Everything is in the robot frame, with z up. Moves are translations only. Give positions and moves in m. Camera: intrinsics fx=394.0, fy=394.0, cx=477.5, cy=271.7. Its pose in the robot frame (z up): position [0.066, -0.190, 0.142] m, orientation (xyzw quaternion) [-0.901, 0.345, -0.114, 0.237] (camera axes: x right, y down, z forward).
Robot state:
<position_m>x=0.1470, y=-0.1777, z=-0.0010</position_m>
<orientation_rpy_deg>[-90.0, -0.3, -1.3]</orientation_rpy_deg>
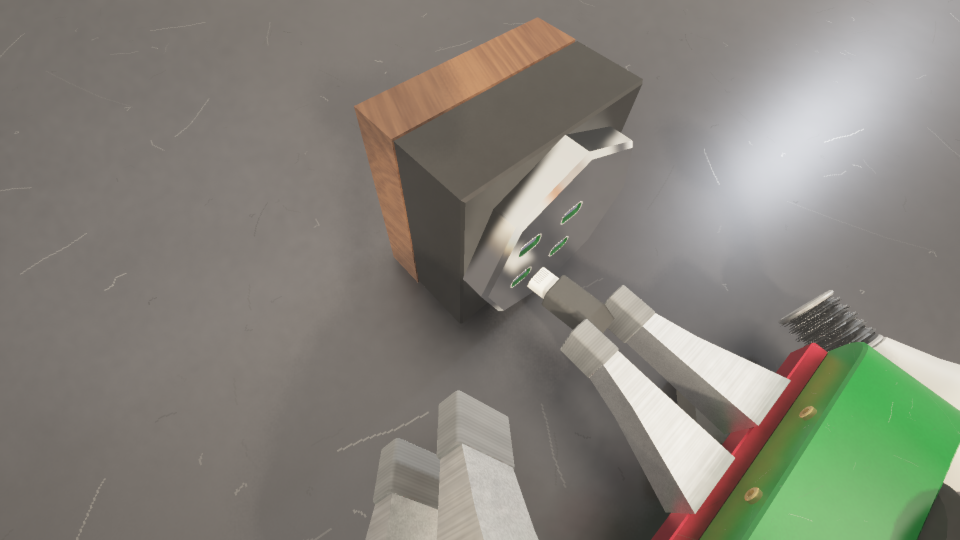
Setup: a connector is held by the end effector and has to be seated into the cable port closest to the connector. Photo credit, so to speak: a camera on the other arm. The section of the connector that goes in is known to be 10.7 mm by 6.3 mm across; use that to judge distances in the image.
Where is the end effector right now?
x=0.1470, y=-0.1777, z=-0.0010
